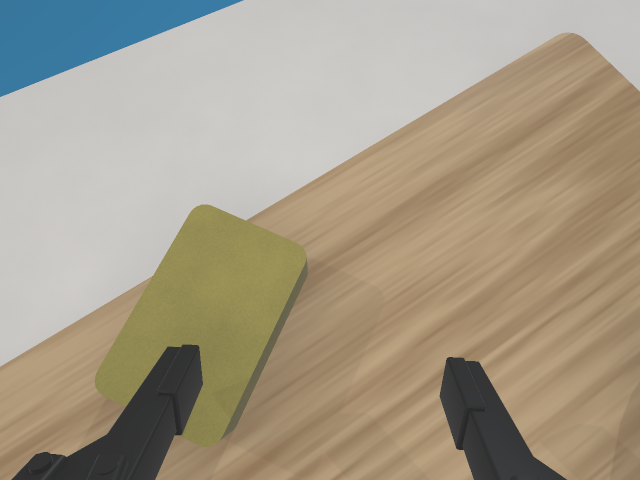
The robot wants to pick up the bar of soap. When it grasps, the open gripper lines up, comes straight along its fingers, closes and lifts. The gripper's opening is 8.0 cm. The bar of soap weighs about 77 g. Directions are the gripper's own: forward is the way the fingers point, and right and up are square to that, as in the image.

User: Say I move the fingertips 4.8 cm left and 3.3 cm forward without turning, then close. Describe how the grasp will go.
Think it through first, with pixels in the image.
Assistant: Open fingertips: (109, 305) and (303, 314)
Their height above the table: 1.1 cm
Way in: clear.
The fingers overlap it by 2.2 cm from their tips.
Width at the pads: 6.4 cm
Once gripped, the pads press on it about 10° from head-on.
Weight: about 77 g
Center of mass: (213, 318)
The pads can hold that.
Answer: It's held firmly, and lifts cleanly.

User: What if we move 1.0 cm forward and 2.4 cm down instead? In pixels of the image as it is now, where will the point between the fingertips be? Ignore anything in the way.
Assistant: (320, 403)

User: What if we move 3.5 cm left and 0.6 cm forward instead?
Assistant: (220, 353)

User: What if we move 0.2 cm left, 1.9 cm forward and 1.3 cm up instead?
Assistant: (317, 306)

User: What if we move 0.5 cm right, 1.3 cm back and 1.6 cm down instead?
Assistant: (333, 437)

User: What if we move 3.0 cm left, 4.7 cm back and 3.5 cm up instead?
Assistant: (166, 384)

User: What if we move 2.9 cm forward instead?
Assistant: (323, 321)
